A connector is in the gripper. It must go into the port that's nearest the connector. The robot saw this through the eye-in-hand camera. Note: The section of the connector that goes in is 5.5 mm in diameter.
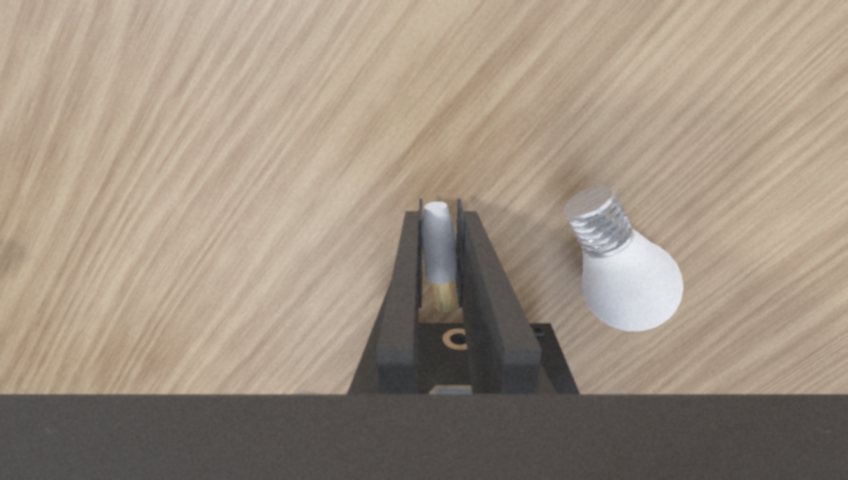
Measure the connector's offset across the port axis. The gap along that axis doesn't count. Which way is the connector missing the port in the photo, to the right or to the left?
It's missing it to the left.
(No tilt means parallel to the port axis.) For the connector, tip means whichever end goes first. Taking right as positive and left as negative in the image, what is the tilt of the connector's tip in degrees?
5°
